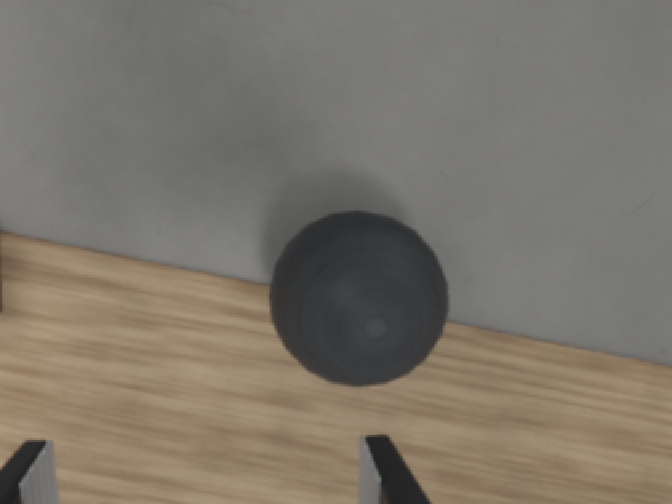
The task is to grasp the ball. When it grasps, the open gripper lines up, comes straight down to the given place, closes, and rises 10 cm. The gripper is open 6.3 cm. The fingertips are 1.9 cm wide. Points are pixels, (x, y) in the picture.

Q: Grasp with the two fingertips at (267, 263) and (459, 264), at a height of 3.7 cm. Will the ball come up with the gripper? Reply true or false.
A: true
